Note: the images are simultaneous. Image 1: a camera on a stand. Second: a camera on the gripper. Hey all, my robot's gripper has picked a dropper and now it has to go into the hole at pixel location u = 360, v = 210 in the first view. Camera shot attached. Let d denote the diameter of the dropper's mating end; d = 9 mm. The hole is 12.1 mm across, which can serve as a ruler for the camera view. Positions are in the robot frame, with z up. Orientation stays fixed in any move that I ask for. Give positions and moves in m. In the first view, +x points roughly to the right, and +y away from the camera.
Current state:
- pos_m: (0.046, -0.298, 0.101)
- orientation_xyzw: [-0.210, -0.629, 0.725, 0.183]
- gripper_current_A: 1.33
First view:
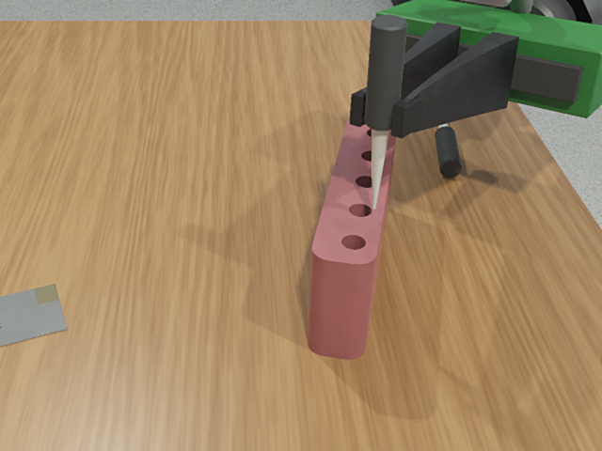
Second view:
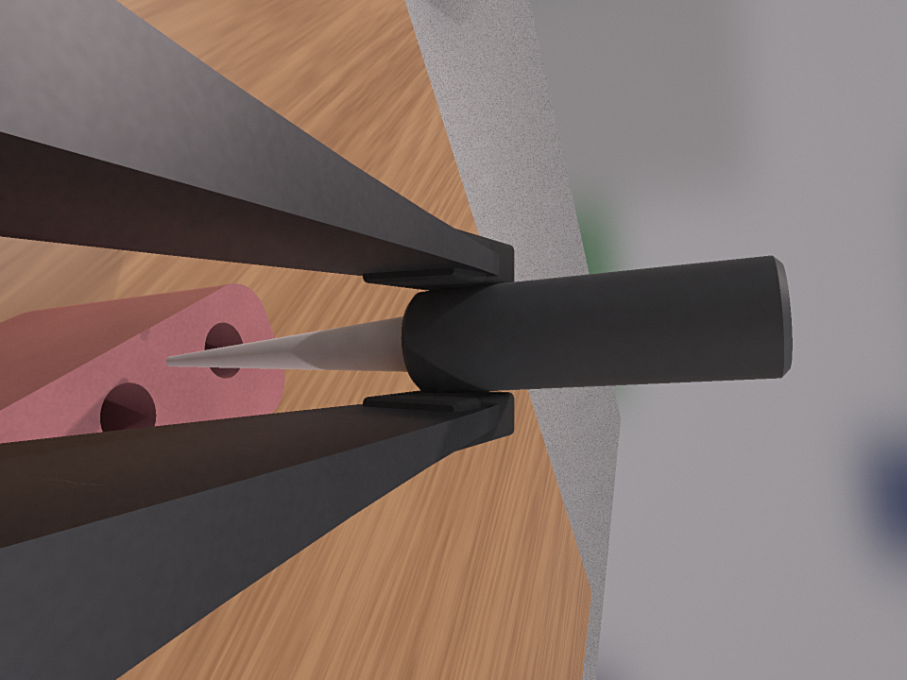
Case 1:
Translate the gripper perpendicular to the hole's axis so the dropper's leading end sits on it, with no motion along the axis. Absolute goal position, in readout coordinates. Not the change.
(0.040, -0.290, 0.101)
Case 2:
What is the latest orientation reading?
[-0.210, -0.629, 0.725, 0.183]
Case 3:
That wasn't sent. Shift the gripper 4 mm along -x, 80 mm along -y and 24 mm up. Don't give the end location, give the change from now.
(-0.004, -0.080, 0.024)
